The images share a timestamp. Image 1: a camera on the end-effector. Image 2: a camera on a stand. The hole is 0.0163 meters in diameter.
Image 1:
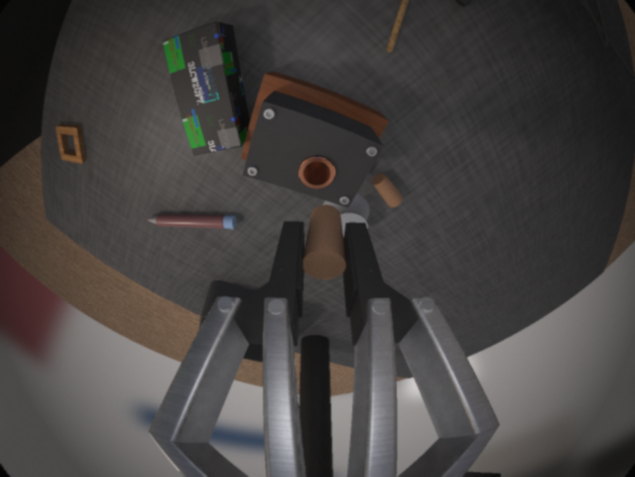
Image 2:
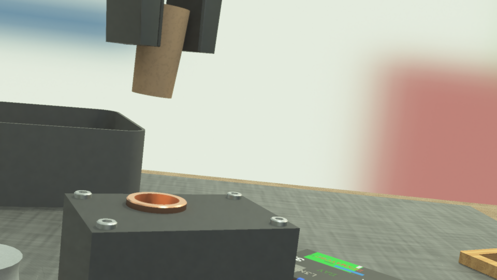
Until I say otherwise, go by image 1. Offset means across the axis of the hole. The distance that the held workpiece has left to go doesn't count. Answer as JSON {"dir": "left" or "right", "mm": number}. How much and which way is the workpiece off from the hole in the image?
{"dir": "right", "mm": 4.2}

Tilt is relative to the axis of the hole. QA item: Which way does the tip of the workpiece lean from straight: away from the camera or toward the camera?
The tip leans 2° away from the camera.

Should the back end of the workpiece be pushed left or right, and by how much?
Right, 3°

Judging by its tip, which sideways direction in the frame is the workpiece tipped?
Right

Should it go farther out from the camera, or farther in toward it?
Farther in toward the camera, 3.4 mm.
